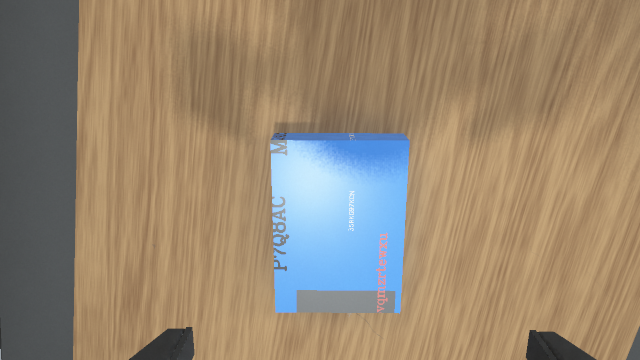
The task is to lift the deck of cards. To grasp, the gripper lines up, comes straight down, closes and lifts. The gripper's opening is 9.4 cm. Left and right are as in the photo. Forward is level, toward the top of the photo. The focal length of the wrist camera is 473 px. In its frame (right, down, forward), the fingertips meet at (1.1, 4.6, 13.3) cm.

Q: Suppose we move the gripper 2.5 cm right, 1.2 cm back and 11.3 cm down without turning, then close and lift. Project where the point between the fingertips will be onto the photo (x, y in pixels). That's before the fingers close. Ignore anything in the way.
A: (392, 229)

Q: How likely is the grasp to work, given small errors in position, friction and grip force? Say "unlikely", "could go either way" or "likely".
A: unlikely
